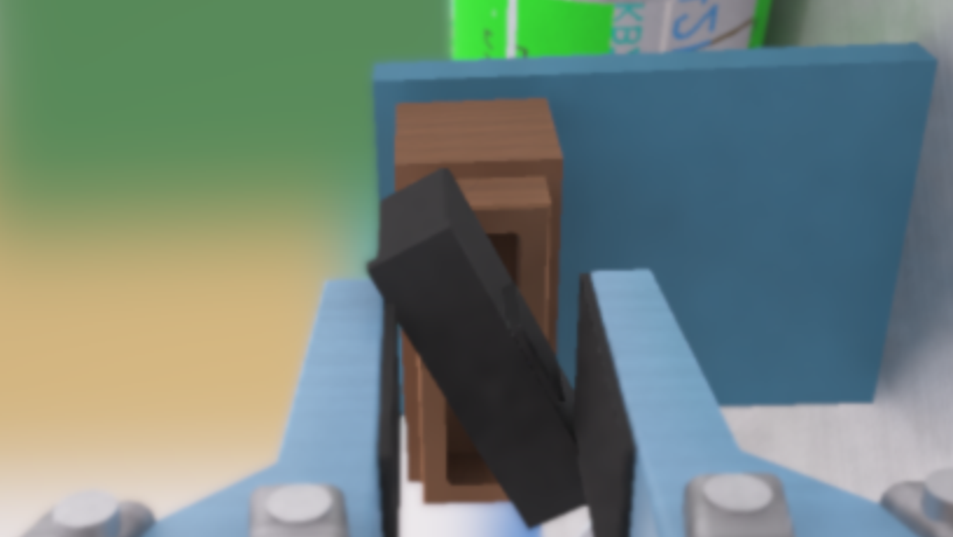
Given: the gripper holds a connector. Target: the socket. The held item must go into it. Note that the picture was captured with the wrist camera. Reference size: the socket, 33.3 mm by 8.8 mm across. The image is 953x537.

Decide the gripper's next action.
Twist the connector 27° clockwise, as seen from its rear end. Move the connector 0.8 mm left and 9.1 mm away from the camera. Then push it straight in.

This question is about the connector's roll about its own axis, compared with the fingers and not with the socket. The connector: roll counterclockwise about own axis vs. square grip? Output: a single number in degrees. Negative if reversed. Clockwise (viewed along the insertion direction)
27

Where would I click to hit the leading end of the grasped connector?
[483, 306]

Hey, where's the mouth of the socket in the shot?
[482, 366]

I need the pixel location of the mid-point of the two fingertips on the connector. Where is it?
[487, 358]

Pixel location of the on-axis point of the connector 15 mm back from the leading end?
[490, 371]

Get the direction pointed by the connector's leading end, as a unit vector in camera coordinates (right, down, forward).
[0.02, -0.55, 0.84]

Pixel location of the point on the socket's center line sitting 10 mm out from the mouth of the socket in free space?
[485, 410]

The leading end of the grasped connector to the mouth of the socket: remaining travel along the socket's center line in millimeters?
2.8 mm

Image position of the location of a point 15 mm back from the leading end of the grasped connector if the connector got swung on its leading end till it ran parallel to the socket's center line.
[490, 371]

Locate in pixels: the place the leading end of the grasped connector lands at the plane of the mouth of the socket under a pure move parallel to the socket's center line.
[482, 295]
